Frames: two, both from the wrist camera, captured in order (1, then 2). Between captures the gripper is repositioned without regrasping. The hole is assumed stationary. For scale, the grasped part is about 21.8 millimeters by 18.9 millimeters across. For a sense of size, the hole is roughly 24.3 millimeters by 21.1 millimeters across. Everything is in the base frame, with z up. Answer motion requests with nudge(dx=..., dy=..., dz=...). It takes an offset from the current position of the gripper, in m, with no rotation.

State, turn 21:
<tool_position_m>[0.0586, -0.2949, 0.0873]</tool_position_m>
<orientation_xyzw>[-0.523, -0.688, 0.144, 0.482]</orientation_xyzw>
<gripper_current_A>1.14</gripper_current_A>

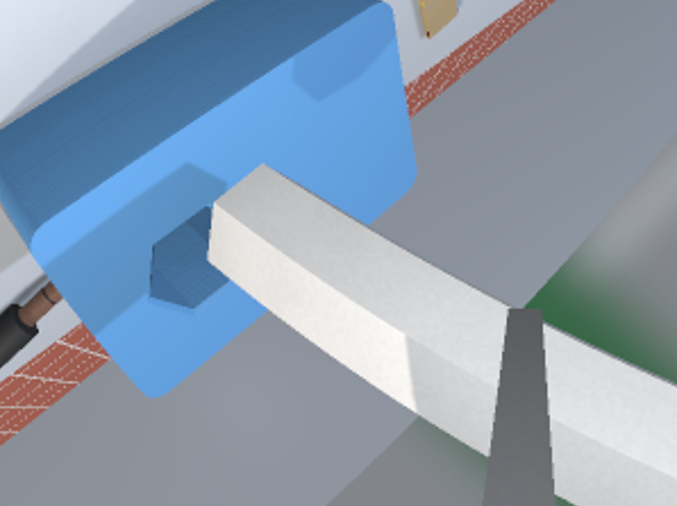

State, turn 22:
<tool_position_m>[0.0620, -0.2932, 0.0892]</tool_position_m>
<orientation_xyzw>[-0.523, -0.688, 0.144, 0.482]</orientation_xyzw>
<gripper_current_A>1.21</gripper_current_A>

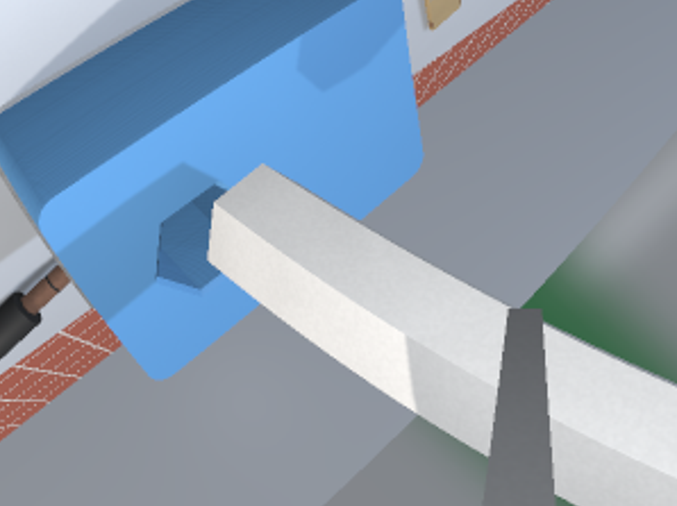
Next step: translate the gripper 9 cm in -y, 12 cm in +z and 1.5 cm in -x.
nudge(dx=-0.0150, dy=-0.0900, dz=0.1200)
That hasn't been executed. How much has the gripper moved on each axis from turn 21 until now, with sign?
[0.0034, 0.0017, 0.0019]
